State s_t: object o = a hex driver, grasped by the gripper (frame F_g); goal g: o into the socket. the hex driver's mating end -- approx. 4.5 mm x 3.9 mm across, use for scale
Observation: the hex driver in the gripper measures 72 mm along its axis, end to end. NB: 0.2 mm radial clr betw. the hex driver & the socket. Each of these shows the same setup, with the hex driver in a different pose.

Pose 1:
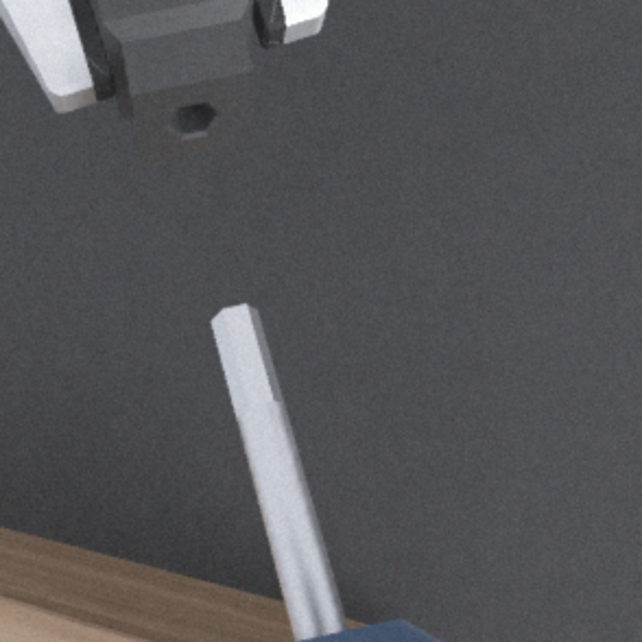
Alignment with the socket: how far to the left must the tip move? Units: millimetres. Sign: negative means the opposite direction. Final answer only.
0

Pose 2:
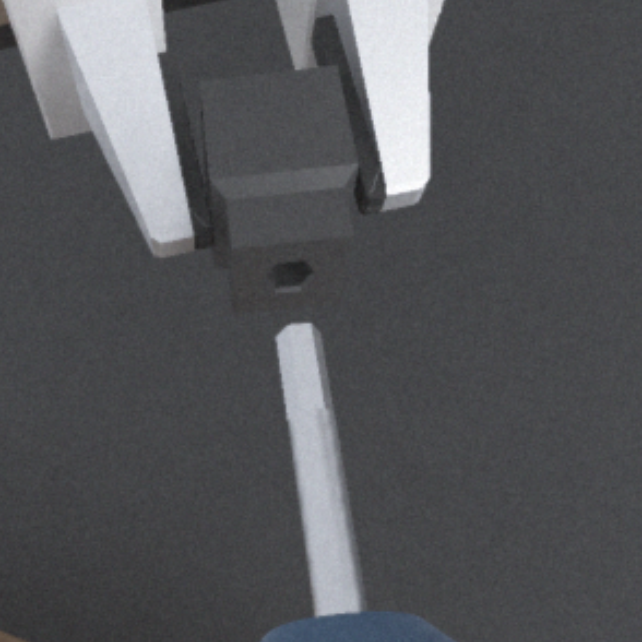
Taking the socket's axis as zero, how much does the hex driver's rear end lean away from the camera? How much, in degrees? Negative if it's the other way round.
0
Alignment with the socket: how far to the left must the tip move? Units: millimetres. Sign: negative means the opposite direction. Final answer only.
0

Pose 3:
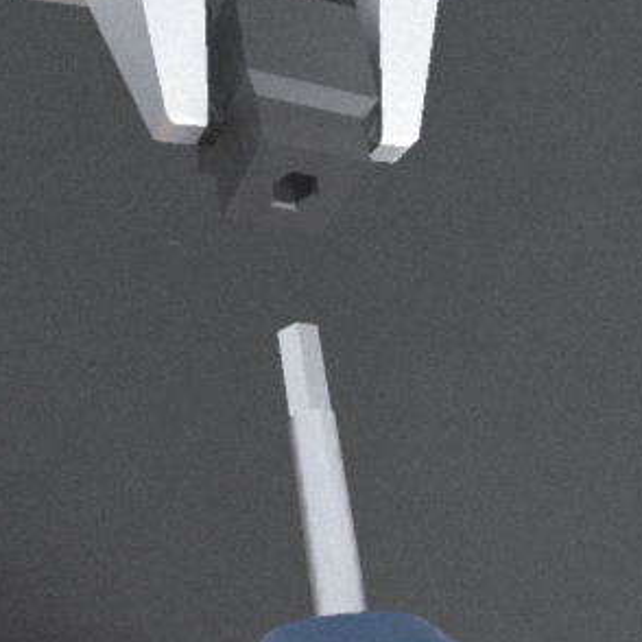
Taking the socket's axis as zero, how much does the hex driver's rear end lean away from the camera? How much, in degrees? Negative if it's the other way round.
0
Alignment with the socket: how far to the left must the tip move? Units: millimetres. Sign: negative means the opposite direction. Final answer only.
-2

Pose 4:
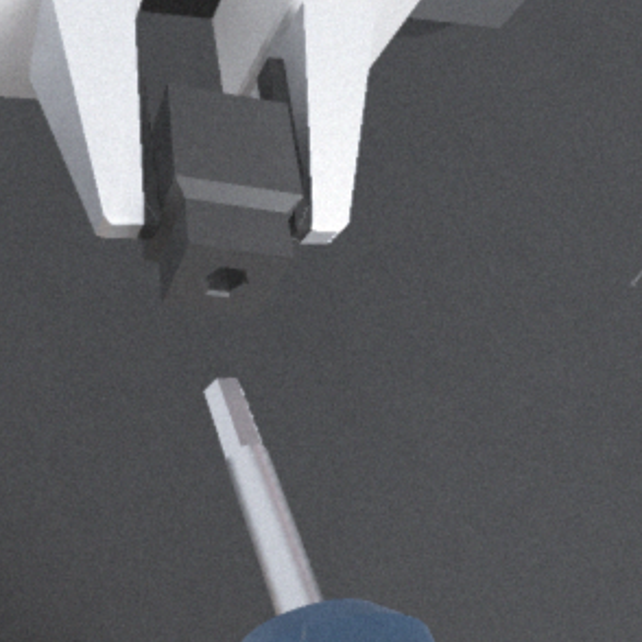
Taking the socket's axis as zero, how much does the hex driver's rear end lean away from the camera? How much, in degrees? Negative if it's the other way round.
-12
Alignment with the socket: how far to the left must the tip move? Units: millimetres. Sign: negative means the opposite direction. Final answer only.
-2

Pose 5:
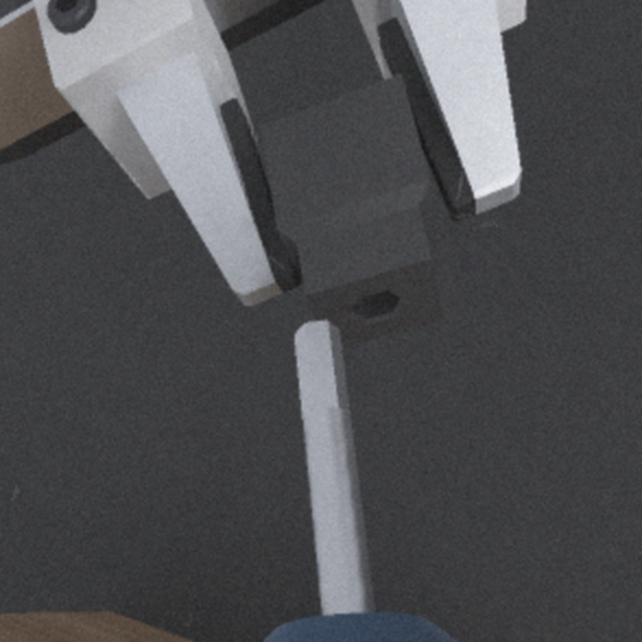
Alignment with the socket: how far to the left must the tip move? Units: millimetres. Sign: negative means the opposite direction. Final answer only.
-6

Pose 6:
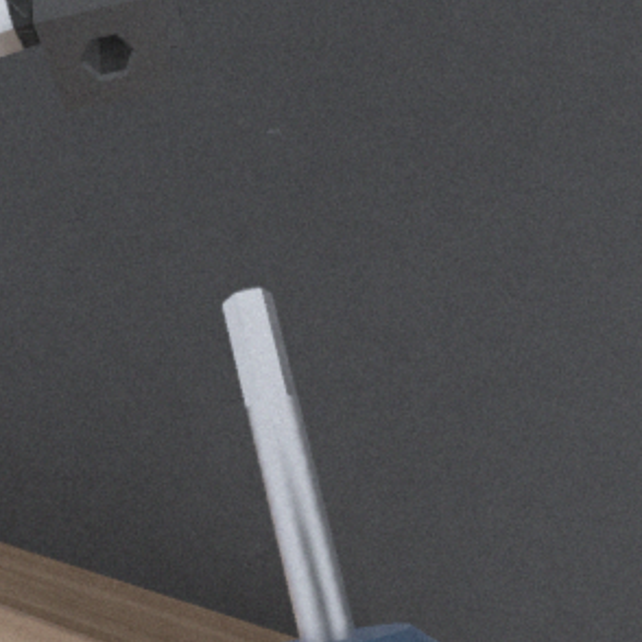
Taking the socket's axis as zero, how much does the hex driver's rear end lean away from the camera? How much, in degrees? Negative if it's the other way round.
+12
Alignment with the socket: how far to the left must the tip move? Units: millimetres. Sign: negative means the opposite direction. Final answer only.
+10

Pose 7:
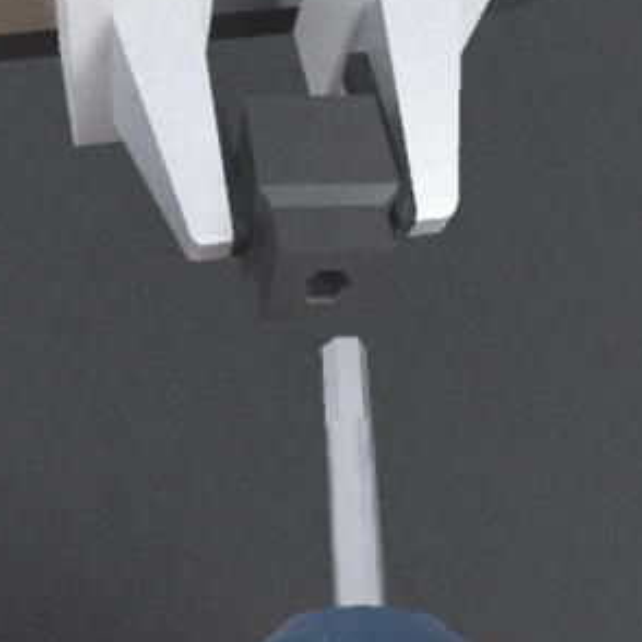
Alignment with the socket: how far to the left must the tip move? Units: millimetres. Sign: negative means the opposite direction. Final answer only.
+1

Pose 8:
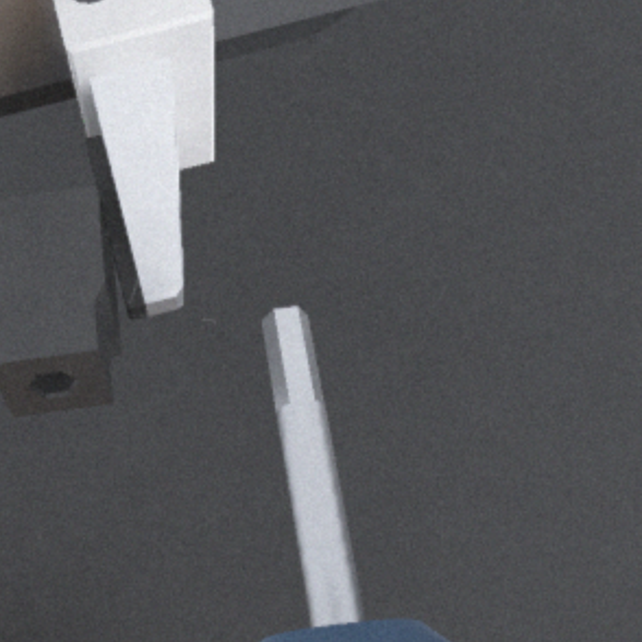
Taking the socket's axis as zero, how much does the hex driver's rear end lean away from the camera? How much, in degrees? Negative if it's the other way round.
+8
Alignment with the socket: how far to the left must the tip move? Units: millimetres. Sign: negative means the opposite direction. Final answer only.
+25
